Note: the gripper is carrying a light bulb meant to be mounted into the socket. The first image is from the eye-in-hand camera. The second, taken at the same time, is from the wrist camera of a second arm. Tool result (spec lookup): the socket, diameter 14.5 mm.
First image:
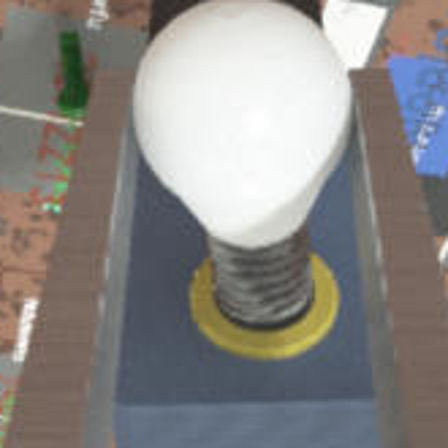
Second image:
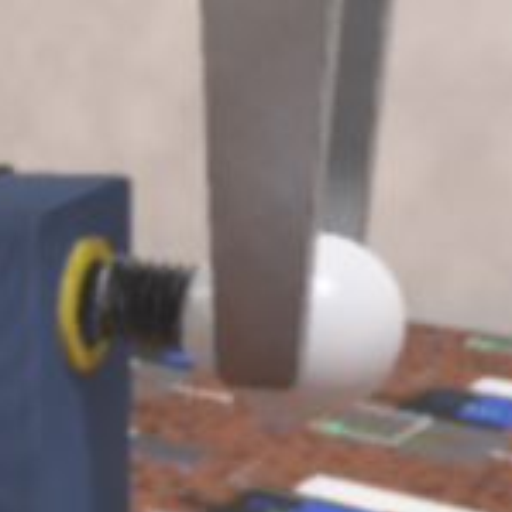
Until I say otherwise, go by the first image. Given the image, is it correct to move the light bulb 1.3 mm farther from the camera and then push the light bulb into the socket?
Not yet. Tilt the light bulb's back end 4° right and 6° closer to the camera, pivoting on its leading end. Then make that move, and slide it straight in.
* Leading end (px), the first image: (263, 288)
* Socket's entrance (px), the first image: (263, 290)
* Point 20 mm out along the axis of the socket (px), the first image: (262, 187)
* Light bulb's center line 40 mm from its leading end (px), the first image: (234, 39)
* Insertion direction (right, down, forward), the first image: [0.05, 0.82, 0.57]
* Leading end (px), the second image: (106, 297)
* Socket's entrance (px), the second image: (93, 304)
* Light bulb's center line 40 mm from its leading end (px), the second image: (372, 338)
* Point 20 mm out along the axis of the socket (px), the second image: (219, 314)
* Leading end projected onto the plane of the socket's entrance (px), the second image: (93, 296)
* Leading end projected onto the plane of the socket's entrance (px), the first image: (264, 297)
